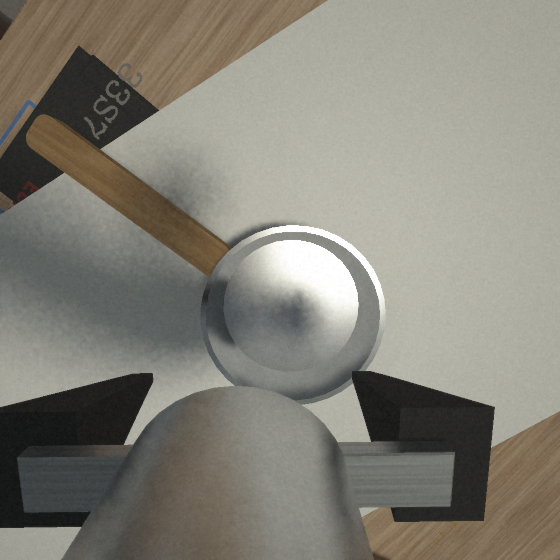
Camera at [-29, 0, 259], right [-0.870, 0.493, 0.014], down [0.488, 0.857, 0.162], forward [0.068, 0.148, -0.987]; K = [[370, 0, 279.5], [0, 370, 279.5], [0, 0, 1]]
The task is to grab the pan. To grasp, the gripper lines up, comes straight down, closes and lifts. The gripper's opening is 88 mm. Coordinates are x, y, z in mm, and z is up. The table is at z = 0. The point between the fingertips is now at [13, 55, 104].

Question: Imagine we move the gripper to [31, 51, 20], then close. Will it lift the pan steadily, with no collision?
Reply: No.

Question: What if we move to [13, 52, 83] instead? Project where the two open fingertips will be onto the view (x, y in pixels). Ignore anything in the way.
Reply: [162, 353] and [339, 351]

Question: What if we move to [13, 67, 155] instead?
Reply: [119, 477] and [402, 473]
